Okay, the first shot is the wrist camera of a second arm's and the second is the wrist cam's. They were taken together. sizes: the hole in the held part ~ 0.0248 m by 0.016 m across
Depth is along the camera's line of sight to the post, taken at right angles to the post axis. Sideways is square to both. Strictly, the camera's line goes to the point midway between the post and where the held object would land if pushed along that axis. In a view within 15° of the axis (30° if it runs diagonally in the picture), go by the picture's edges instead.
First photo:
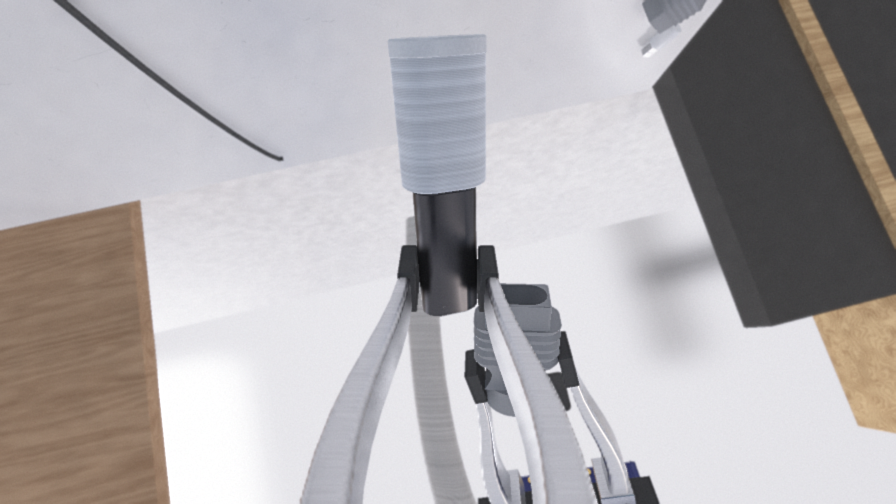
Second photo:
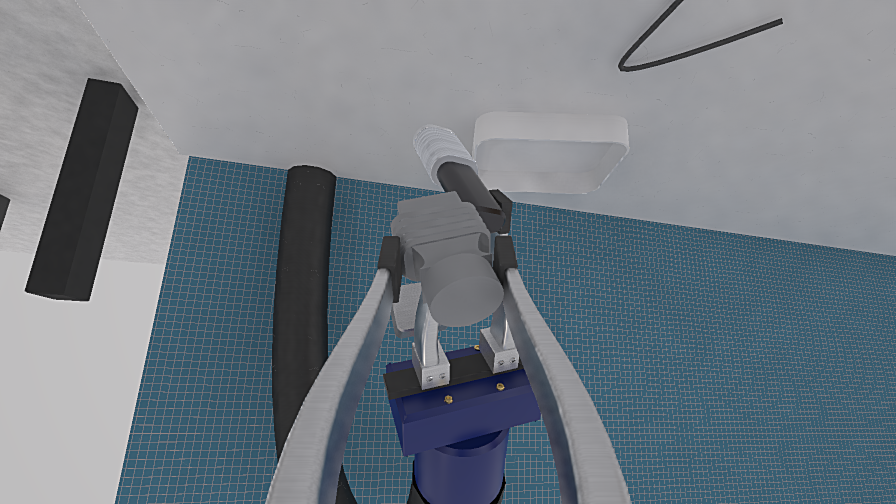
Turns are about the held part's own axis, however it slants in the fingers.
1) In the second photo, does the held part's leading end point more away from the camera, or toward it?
Away
